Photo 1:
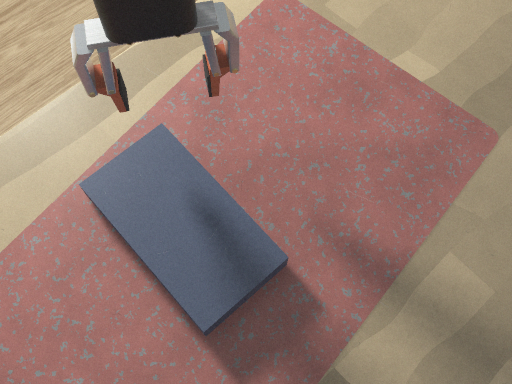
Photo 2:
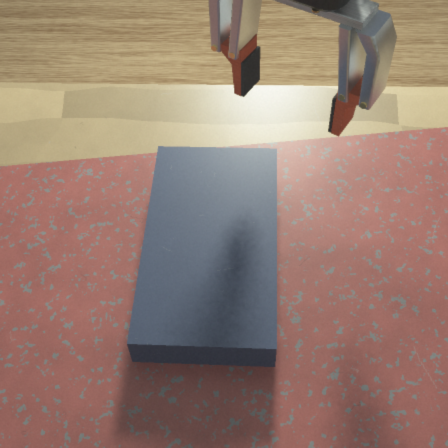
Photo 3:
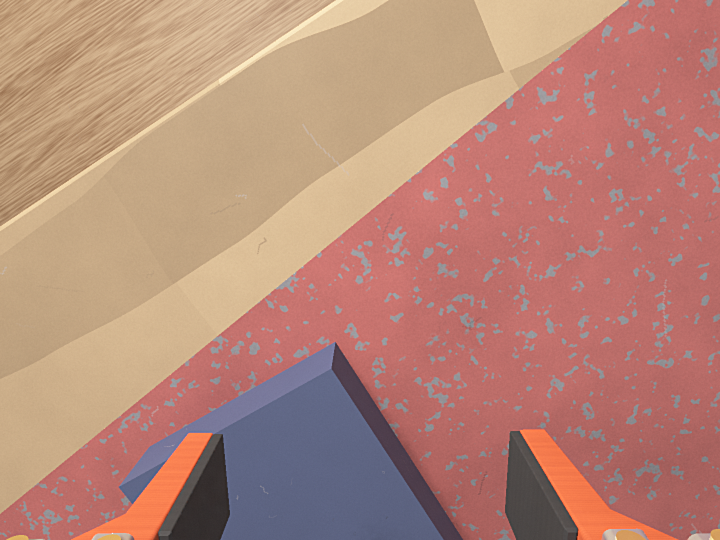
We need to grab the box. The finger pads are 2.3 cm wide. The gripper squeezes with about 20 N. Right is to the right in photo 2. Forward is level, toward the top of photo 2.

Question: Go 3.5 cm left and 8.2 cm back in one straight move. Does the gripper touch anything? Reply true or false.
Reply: false
